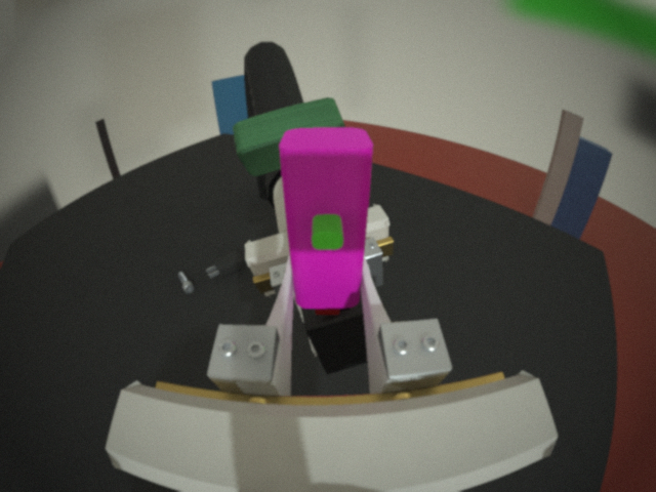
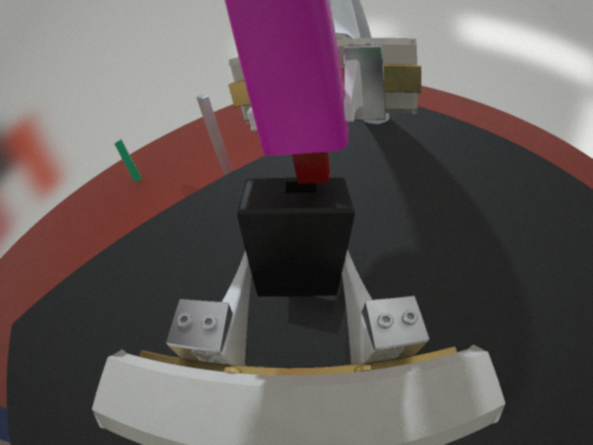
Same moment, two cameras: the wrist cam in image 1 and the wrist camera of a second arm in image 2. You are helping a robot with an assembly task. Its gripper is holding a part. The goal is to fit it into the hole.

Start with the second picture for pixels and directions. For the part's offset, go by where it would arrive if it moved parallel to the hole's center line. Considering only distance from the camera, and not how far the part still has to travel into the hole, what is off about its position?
It is too far from the camera
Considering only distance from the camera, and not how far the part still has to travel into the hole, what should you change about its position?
Move it closer to the camera
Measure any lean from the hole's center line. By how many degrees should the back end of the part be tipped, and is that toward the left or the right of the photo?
10°, toward the right.
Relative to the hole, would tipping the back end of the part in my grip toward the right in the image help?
Yes
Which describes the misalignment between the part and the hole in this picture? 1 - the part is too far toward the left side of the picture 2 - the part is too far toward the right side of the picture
2
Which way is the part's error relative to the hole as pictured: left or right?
Right
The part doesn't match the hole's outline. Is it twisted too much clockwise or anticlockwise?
clockwise
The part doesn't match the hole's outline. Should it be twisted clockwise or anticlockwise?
anticlockwise
